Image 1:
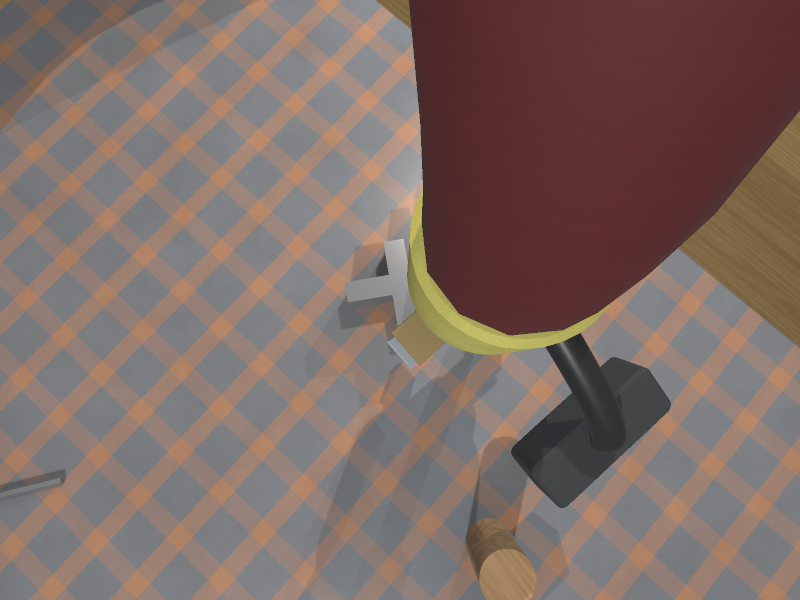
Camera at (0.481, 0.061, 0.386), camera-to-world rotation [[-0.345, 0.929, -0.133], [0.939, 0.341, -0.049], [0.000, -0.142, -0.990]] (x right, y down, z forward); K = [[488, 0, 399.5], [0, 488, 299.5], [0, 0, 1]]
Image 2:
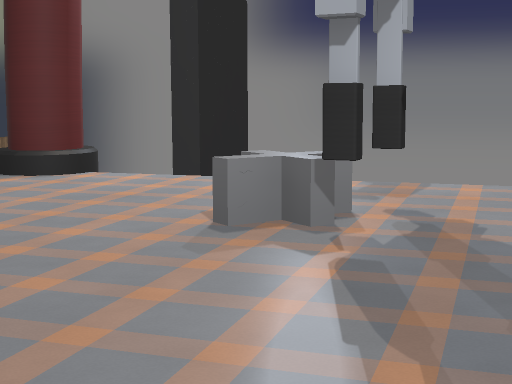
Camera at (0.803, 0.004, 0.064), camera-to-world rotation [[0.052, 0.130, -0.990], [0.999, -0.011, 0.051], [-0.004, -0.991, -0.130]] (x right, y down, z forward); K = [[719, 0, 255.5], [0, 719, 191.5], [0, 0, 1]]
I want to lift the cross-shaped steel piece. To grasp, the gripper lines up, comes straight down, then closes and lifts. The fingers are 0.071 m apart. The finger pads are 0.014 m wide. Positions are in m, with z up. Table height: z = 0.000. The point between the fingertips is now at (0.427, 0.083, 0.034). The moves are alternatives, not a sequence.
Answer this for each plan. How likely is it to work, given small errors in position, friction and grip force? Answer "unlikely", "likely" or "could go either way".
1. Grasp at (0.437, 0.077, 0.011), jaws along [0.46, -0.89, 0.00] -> could go either way
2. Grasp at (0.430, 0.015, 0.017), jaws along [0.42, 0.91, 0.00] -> unlikely
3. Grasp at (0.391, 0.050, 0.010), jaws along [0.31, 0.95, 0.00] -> unlikely
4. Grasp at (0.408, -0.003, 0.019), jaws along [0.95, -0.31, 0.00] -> unlikely
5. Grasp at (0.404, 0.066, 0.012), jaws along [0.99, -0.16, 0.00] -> unlikely
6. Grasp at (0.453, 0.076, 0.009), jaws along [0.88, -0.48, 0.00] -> unlikely
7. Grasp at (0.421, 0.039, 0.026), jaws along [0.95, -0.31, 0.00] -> likely
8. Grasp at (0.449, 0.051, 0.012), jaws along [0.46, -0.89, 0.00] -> likely
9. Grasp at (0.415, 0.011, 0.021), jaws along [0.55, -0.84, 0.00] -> likely
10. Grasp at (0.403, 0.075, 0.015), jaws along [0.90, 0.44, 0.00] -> likely
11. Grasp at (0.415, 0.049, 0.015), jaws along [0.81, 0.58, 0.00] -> likely
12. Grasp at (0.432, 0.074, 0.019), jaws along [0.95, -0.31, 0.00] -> unlikely
